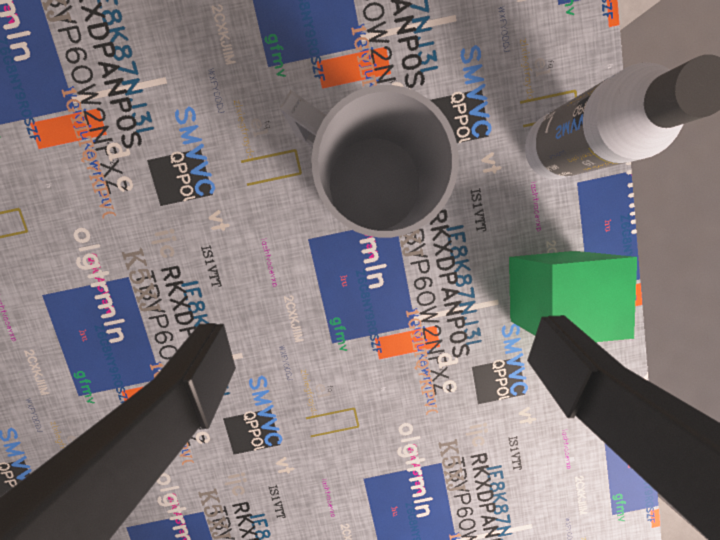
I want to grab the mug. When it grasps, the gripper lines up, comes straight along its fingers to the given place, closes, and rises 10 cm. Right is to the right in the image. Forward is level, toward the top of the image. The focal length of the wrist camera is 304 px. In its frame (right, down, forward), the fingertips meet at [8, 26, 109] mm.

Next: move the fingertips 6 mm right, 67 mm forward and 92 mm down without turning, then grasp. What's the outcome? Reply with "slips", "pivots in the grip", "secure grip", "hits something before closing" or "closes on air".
secure grip
